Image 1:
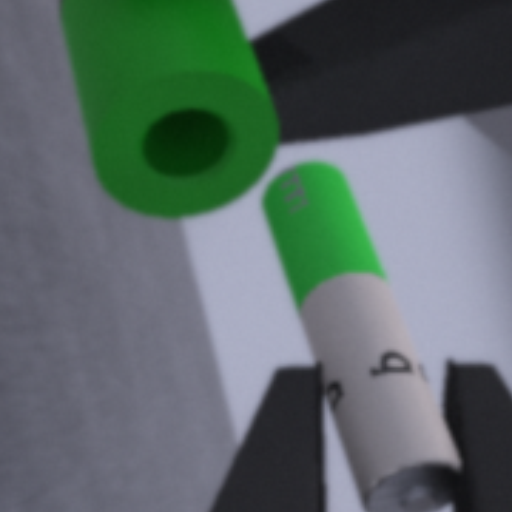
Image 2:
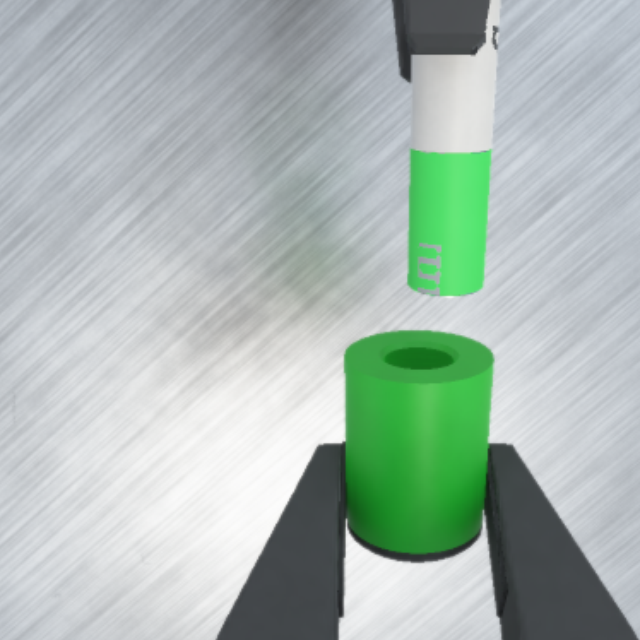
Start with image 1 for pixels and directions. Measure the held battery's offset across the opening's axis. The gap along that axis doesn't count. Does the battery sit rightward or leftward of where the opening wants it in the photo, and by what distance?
Rightward, 11.8 mm
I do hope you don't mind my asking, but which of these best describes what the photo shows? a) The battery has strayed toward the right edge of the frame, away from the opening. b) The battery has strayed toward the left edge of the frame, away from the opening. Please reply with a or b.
a
